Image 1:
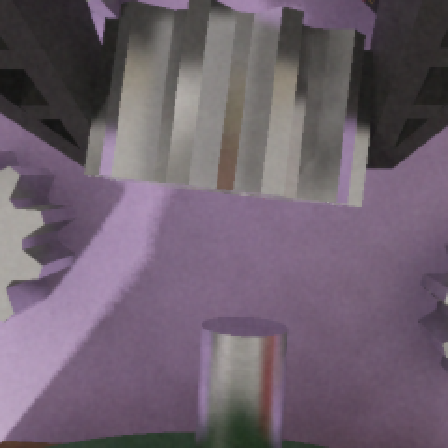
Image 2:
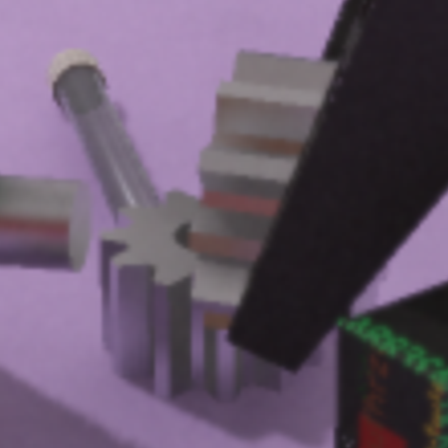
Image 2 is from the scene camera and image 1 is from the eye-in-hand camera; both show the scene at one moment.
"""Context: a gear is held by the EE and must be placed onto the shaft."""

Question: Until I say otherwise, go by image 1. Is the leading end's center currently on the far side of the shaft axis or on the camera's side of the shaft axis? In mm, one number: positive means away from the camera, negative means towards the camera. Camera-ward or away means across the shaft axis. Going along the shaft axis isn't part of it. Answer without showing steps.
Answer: -5.4
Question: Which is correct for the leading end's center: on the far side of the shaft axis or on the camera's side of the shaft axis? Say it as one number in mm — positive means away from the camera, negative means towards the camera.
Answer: -5.4
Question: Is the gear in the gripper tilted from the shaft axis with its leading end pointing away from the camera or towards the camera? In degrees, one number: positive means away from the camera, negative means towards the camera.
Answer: -2
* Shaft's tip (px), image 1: (244, 326)
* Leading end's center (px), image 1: (224, 191)
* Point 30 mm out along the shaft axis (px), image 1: (256, 124)
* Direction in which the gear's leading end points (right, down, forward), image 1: [-0.11, 0.99, -0.06]
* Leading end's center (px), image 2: (226, 189)
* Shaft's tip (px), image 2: (81, 226)
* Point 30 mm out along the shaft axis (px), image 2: (294, 243)
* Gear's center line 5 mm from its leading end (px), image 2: (261, 194)
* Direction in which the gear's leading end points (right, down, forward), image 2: [-0.95, -0.16, 0.28]
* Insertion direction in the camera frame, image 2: [-0.96, -0.09, 0.25]
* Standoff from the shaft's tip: 19.8 mm
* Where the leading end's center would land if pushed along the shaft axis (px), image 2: (86, 178)
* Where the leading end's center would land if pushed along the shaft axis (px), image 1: (216, 333)
